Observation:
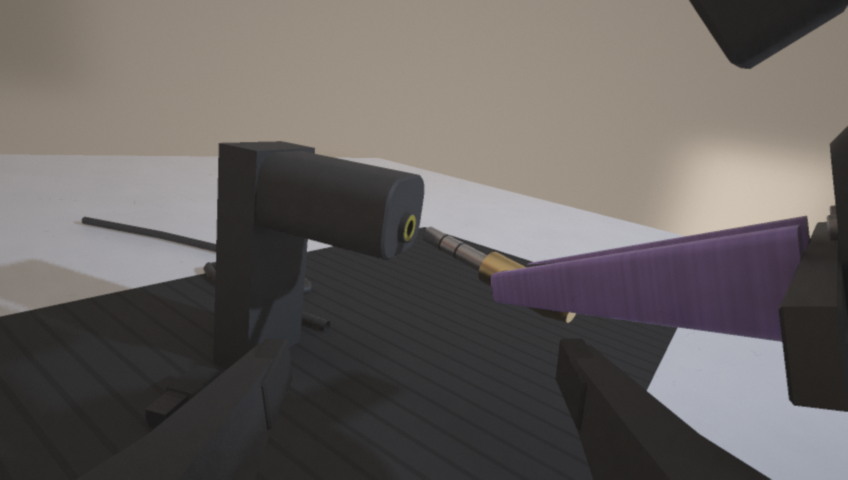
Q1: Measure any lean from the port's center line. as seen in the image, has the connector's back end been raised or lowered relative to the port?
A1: it's been lowered.
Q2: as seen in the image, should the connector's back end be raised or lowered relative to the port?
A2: it should be raised.
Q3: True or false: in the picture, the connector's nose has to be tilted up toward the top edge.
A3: False
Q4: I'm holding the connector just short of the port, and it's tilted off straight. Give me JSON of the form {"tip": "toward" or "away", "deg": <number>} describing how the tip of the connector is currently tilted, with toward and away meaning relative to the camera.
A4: {"tip": "away", "deg": 18}
